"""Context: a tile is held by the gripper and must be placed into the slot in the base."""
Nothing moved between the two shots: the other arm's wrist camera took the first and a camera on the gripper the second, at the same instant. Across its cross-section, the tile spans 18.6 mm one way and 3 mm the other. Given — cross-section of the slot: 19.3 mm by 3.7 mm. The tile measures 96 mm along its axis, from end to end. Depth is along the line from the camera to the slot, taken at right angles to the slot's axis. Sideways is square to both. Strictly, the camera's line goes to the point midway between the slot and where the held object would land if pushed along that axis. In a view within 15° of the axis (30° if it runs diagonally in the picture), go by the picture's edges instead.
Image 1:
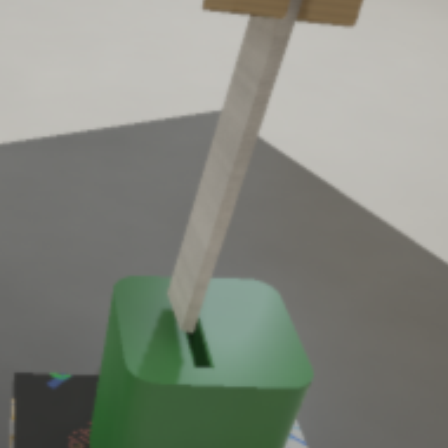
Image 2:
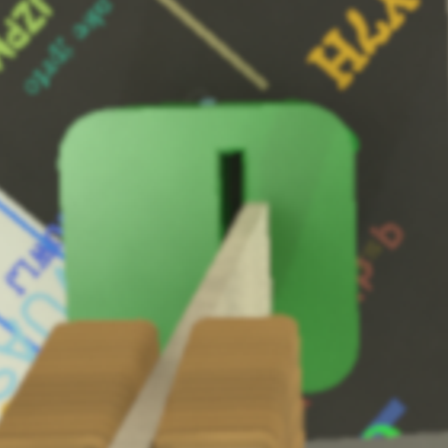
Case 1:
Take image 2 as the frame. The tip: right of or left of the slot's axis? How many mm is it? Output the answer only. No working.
3.8 mm right
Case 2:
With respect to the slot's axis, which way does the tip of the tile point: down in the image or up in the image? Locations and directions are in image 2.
Up
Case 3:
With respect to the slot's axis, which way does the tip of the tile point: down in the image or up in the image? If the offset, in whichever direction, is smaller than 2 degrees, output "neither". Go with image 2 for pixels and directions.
Up
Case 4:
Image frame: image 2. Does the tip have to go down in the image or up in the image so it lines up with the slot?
Up
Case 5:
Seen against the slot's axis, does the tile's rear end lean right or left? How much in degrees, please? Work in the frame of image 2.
5.6 degrees left
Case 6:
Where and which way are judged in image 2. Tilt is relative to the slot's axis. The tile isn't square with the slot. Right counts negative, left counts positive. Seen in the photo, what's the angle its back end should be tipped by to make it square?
-5.6°
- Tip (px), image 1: (179, 312)
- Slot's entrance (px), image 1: (196, 341)
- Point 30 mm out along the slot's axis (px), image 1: (224, 234)
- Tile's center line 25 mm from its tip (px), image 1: (208, 219)
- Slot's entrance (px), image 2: (233, 214)
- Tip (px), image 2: (259, 263)
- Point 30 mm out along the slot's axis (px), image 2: (226, 237)
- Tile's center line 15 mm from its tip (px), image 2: (247, 291)
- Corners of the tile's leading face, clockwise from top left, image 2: (246, 203), (266, 202), (271, 322), (251, 323)
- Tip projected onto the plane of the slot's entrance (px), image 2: (259, 260)
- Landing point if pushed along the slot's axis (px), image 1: (177, 322)
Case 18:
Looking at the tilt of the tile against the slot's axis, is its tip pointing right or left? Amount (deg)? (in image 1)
3.5 degrees left
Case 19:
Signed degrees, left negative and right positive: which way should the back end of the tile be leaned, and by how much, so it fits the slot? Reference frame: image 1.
-3.5°
